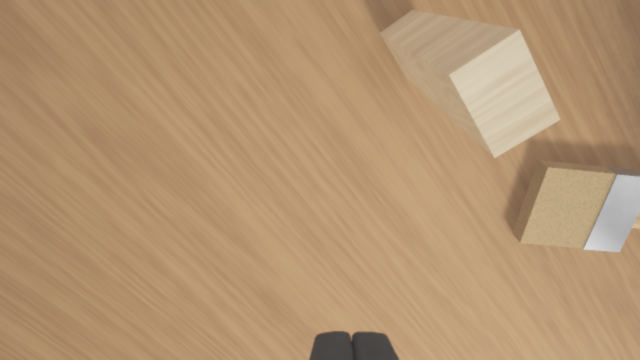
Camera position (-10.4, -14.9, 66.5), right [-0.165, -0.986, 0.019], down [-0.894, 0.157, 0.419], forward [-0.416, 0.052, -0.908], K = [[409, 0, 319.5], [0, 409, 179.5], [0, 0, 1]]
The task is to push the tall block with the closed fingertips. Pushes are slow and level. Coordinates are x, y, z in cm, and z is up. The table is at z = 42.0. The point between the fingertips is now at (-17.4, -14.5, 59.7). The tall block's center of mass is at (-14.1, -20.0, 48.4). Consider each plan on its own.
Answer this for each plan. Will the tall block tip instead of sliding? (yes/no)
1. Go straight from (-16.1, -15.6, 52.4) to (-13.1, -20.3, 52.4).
yes
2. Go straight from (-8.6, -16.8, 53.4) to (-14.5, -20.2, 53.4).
yes
